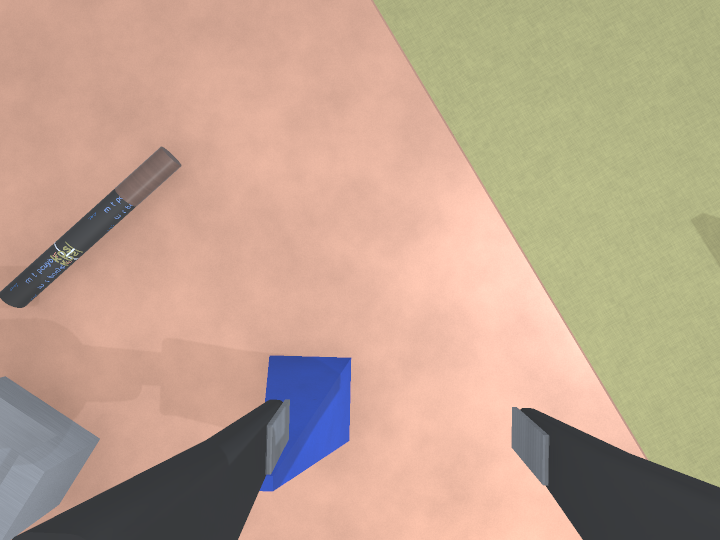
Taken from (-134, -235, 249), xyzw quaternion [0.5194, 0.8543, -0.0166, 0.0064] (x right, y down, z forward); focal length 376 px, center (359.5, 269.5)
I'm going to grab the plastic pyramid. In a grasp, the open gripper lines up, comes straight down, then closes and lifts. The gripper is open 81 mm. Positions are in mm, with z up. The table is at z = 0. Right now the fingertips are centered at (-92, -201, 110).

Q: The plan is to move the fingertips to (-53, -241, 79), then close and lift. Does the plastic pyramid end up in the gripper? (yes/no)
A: yes

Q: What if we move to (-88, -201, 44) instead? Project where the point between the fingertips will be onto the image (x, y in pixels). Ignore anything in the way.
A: (386, 383)

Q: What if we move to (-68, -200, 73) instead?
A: (371, 439)

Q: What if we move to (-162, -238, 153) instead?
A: (411, 178)

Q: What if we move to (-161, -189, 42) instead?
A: (468, 274)

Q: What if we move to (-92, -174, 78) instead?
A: (448, 424)

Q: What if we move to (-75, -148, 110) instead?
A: (509, 535)

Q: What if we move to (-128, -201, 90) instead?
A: (436, 330)
